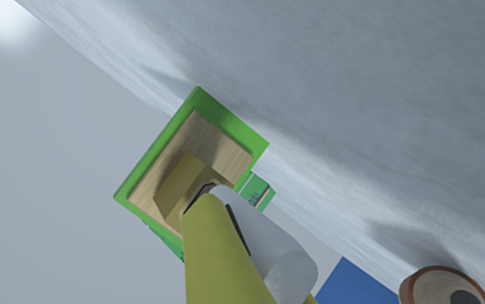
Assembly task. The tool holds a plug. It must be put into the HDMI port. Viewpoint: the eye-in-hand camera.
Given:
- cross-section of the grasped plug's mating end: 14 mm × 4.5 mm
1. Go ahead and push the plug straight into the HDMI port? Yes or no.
Yes. It's lined up and straight, so slide it straight in.
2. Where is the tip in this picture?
(200, 204)
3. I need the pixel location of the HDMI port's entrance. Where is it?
(199, 203)
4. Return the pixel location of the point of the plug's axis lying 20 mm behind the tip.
(227, 233)
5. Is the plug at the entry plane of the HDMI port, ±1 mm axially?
yes
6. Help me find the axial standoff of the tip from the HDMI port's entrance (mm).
0
